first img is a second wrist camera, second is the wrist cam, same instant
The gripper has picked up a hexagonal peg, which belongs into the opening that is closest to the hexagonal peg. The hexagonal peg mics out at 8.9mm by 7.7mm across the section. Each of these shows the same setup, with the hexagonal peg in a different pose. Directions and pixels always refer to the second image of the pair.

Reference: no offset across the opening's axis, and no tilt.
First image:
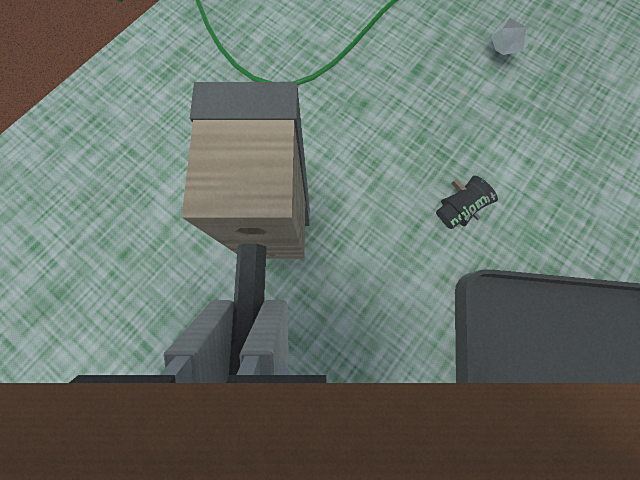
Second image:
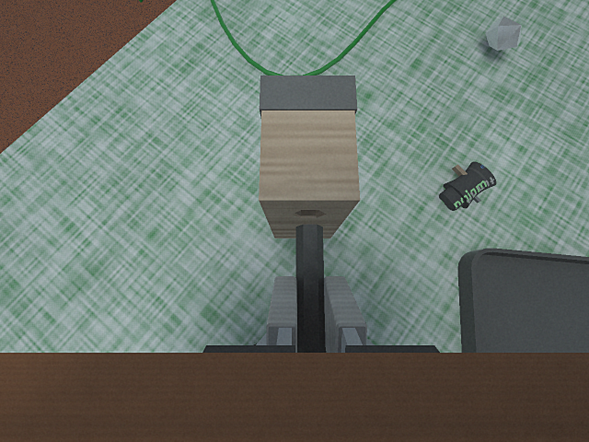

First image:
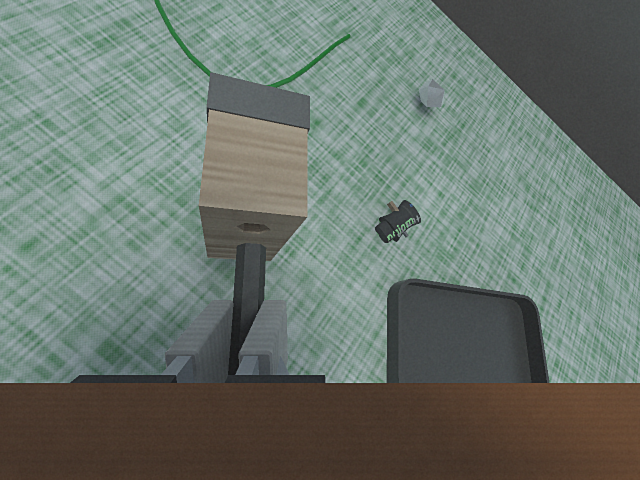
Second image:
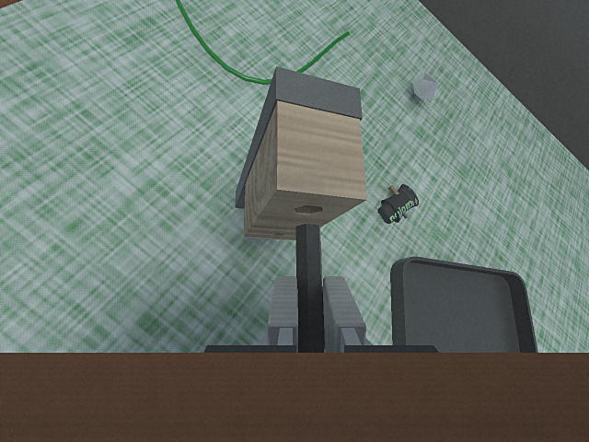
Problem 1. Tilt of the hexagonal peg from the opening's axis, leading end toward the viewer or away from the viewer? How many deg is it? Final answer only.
0°
